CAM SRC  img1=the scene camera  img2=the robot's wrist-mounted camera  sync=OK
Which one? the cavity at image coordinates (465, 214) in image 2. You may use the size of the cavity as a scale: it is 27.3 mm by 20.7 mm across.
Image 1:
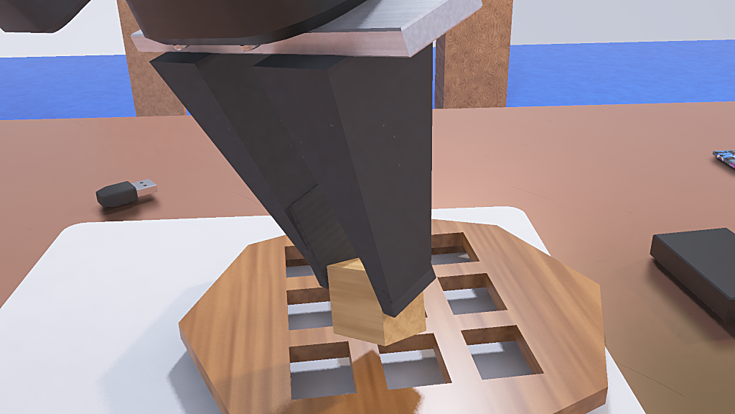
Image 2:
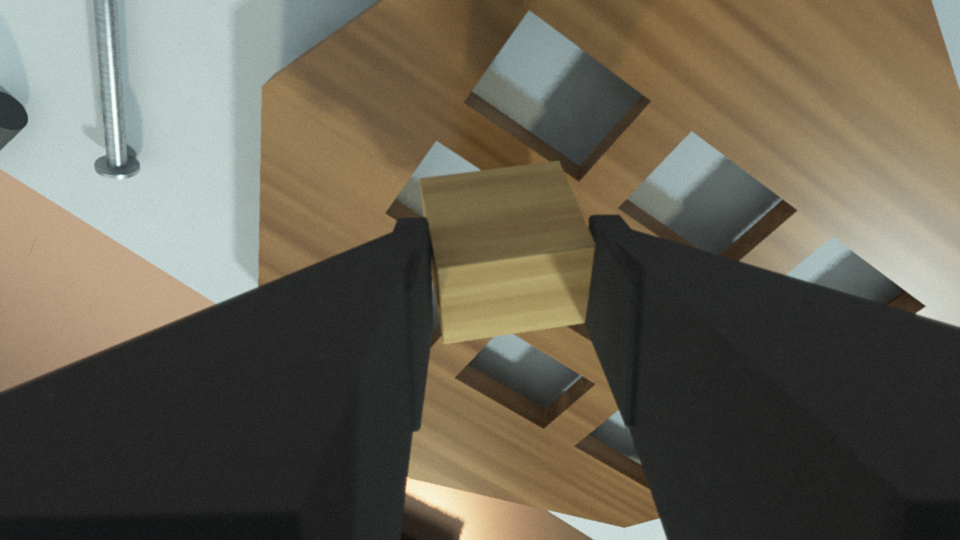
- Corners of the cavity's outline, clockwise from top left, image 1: (375, 338), (433, 332), (452, 383), (388, 389)
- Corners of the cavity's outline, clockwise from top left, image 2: (436, 140), (549, 215), (491, 279), (384, 213)
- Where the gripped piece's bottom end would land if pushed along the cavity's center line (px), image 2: (496, 178)

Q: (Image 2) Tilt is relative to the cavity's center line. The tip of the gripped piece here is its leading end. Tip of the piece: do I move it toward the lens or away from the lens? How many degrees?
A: Away from the lens, 6°
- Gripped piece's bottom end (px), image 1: (379, 332)
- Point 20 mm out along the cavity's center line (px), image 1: (412, 309)
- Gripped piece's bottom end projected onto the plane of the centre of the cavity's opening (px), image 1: (379, 362)
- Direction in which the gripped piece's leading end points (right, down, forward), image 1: [0.09, 0.99, 0.10]

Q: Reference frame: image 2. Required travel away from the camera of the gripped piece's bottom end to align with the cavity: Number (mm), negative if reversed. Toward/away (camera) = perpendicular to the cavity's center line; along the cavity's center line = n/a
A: 9.9

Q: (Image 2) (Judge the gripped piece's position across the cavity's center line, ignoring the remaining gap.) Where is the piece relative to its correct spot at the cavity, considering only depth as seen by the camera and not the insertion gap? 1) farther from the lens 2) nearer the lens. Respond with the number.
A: 2
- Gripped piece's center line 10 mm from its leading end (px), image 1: (376, 302)
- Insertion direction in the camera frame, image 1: [0.02, 0.91, 0.42]
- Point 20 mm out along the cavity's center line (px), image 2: (451, 270)
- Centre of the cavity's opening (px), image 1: (412, 359)

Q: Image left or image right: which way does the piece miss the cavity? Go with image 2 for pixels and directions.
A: Image right

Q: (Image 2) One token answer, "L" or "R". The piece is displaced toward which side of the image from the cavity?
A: R
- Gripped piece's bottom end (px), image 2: (490, 208)

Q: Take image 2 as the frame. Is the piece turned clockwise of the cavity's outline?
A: No.

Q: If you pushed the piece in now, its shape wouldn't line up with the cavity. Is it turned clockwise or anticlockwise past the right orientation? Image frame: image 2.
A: It's turned anticlockwise past it.

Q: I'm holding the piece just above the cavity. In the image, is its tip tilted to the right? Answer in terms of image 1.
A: Yes
